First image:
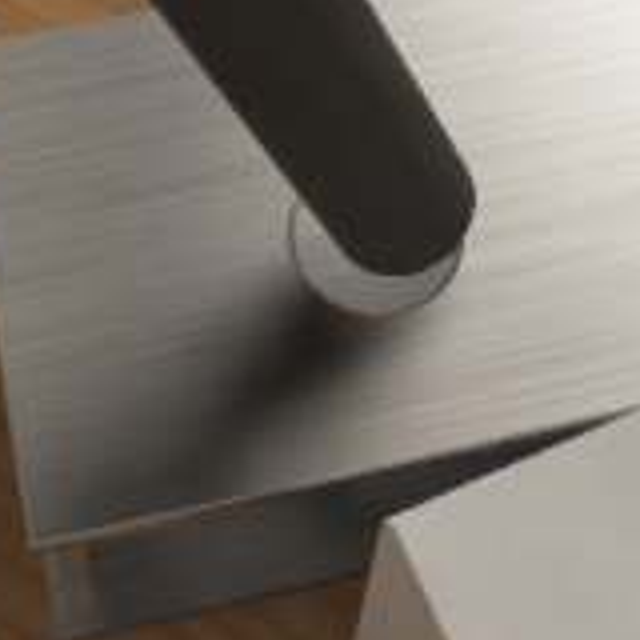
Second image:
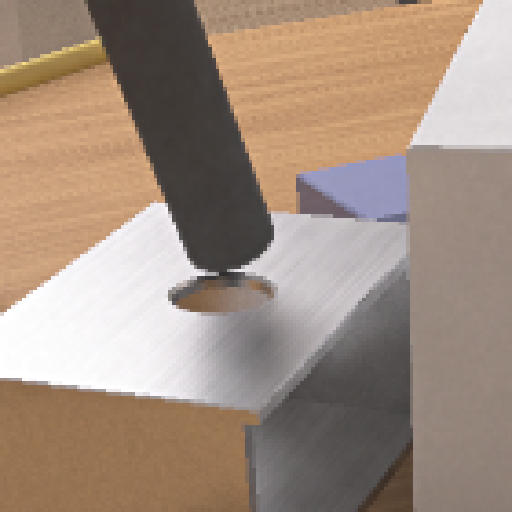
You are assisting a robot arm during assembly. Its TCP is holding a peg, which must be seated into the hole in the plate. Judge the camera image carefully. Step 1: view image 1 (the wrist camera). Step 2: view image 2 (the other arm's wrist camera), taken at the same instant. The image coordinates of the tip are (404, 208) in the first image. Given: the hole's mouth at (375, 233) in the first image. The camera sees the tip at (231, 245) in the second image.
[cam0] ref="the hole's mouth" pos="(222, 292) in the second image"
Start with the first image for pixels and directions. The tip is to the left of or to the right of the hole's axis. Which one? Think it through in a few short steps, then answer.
Tip at (404, 208), hole at (375, 233)
Gap along the axis ≈ 8.0 mm
Pushed straight in, it lands at (398, 241)
Its miss has a component of 23.5 px to the right
Scale that way ≈ 9.4 px/mm
Offset = 23.5 / 9.4 = 2.5 mm
Answer: right

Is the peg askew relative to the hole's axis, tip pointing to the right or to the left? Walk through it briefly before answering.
Tip at (404, 208)
30 mm back along its center line: (310, 70)
If it were straight, that would be at (430, 63)
The difference has a component of 117.2 px to the left
At about 11.05 px/mm, that's 117.2 / 11.05 = 10.6 mm
Its upper end leans asin(10.6 / 30) = 21° that way, so its tip points to the right
Answer: right

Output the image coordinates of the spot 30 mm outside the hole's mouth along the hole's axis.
(396, 97)

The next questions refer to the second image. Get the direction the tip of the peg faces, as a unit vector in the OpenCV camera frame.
[0.29, 0.67, 0.68]

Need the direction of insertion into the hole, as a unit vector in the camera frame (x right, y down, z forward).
[0.07, 0.88, 0.48]

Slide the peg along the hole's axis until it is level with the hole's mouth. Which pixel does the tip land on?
(234, 289)

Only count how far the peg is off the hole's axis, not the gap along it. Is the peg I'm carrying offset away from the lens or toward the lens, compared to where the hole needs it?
It's offset away from the lens.
